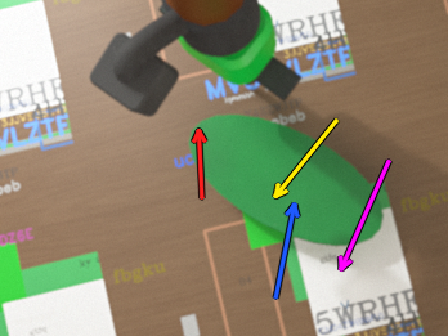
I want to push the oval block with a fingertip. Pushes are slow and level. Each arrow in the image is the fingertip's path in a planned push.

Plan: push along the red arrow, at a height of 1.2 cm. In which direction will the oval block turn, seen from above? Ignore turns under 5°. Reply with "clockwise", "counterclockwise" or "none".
clockwise
